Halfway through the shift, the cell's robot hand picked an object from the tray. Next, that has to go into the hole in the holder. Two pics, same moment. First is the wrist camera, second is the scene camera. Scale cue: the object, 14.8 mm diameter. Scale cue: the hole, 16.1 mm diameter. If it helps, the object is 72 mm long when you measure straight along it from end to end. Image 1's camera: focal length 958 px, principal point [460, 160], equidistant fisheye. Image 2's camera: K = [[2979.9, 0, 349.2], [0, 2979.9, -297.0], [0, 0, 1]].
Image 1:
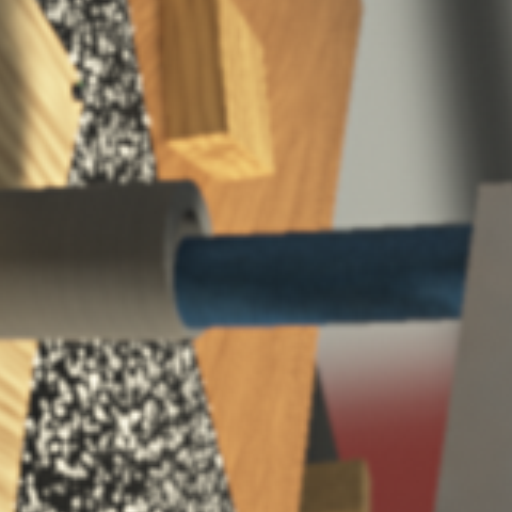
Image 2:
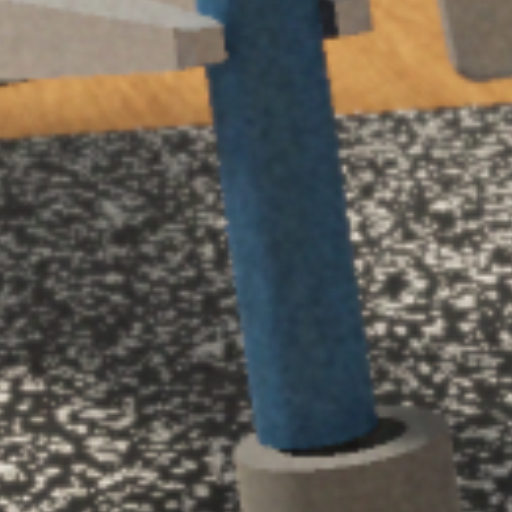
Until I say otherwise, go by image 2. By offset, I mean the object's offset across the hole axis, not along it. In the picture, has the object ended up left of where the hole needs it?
Yes
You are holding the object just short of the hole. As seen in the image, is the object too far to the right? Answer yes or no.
No
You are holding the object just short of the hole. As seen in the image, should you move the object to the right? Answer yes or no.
Yes
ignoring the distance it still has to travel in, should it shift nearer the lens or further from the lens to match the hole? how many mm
nearer the lens, 4 mm
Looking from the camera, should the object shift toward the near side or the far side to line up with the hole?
Near side
